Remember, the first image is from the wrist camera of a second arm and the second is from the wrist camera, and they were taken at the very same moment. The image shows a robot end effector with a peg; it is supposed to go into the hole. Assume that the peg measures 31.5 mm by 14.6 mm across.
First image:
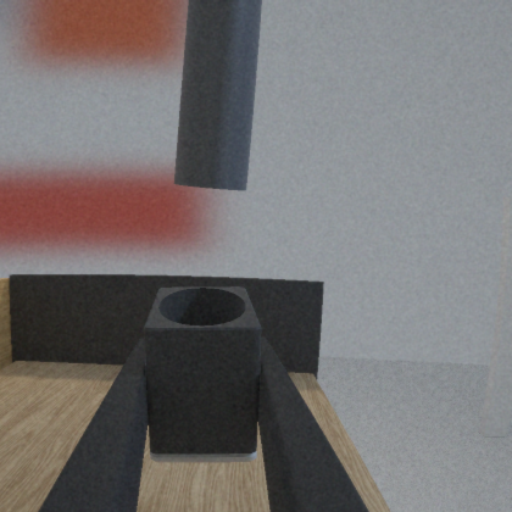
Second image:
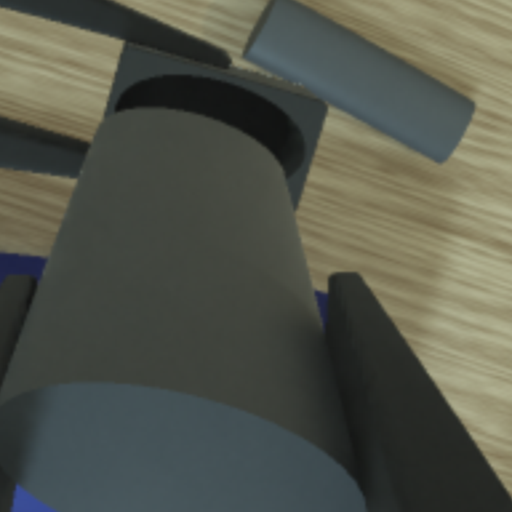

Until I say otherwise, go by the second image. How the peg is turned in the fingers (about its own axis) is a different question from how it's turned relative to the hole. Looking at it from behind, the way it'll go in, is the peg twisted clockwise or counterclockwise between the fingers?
clockwise
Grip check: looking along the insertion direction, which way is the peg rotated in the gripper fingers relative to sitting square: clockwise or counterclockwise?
Clockwise
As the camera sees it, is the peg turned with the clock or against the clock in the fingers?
with
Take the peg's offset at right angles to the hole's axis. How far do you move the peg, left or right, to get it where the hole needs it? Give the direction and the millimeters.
4.7 mm right
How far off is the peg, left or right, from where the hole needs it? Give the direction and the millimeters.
4.7 mm left
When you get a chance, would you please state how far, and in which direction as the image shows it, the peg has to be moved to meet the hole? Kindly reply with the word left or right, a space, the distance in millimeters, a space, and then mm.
right 4.7 mm
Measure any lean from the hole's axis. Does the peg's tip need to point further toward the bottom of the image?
Yes
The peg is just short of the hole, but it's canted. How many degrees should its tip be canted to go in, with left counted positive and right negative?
+3°
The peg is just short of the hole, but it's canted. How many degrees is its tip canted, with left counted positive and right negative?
-3°
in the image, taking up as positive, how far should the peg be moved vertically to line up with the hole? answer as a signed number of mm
+0.7 mm
